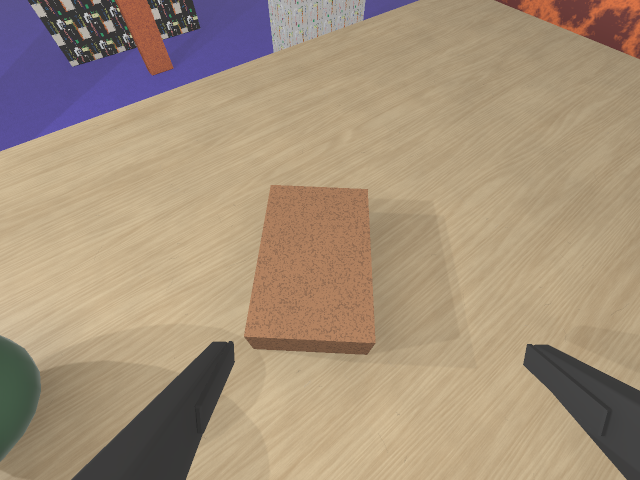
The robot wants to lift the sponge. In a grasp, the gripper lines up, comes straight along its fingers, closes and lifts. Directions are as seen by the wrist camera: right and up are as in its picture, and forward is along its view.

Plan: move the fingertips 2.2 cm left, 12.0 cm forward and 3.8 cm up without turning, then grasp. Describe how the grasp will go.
It's held firmly, and lifts cleanly.

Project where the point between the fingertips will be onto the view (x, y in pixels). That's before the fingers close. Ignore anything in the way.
[315, 236]
